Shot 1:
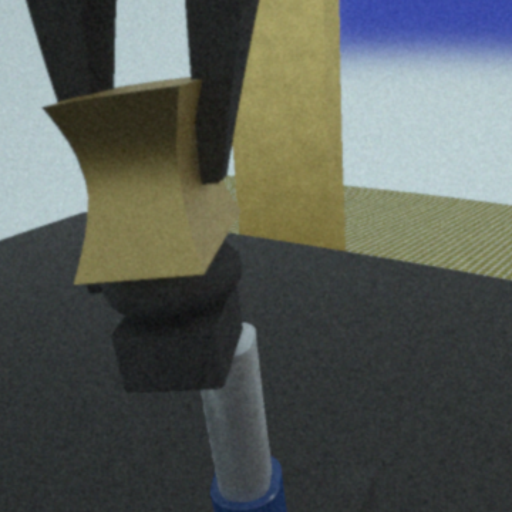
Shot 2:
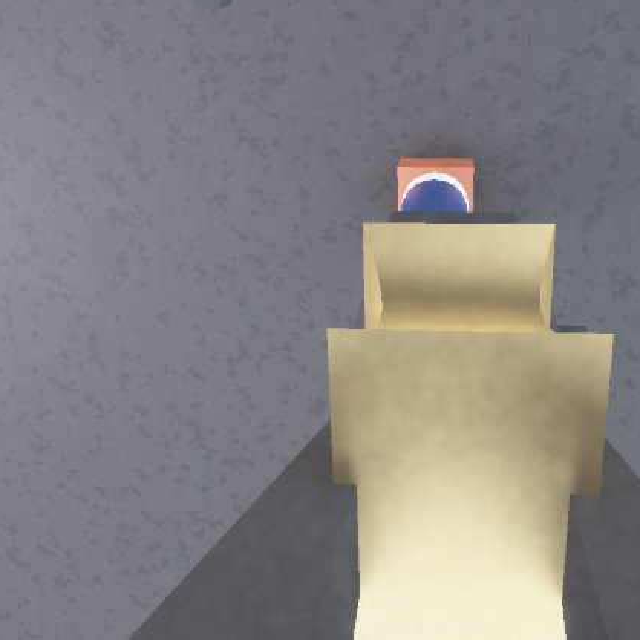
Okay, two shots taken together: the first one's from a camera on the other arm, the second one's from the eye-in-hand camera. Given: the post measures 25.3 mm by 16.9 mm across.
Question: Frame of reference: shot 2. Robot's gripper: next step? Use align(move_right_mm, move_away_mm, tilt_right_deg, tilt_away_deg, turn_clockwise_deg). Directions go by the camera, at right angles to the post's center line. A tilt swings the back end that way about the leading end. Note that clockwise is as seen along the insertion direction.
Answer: align(-6.0, 18.3, -2, 1, 0)
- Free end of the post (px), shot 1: [225, 339]
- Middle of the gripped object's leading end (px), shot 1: [187, 357]
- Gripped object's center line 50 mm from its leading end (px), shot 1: [156, 175]
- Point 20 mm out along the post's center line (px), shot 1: [217, 275]
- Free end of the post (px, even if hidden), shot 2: [419, 356]
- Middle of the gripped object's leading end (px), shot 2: [452, 290]
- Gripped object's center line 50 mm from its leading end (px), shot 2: [458, 421]
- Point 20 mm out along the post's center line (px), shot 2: [414, 405]
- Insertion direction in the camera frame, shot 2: [0.11, -0.31, 0.94]
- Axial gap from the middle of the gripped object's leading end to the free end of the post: 3 mm
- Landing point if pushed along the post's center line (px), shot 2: [452, 284]
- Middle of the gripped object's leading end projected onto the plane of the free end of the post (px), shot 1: [189, 368]
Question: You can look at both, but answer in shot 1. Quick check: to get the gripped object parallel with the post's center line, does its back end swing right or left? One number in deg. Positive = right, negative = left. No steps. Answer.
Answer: 2
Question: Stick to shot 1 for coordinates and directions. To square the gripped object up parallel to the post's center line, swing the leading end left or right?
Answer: Left
